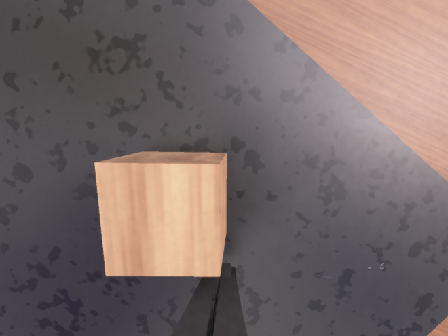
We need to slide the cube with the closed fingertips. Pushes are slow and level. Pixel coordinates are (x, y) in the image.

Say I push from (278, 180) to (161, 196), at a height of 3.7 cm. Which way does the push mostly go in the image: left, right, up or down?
left

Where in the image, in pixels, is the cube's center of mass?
(175, 204)

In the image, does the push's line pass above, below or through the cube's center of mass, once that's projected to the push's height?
Above it

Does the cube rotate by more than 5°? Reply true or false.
true
